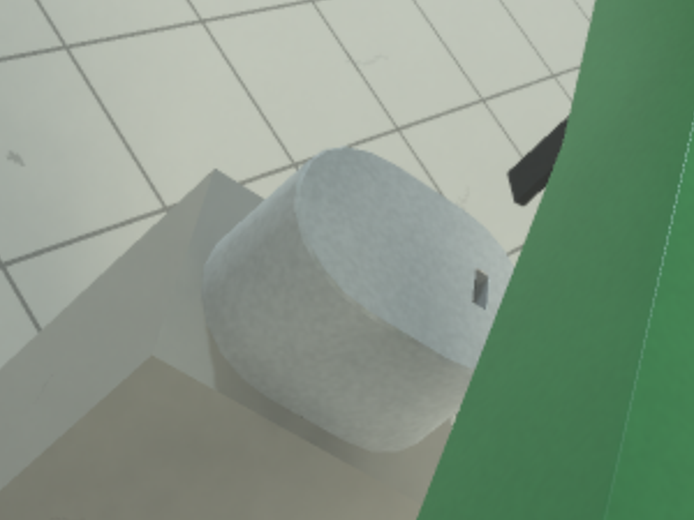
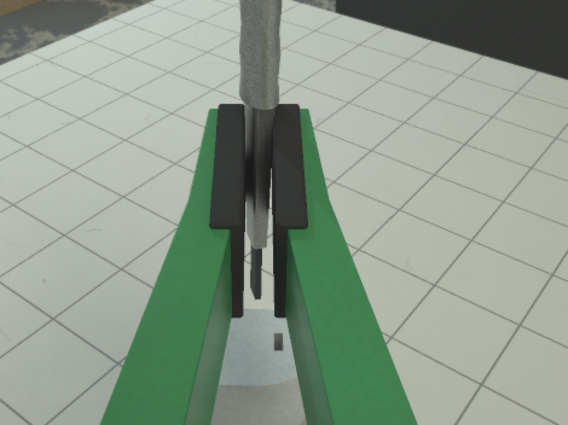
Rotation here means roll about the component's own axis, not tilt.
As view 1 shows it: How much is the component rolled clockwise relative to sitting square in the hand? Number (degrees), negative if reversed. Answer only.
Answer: -14

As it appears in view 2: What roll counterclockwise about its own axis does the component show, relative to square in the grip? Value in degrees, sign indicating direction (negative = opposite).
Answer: 14
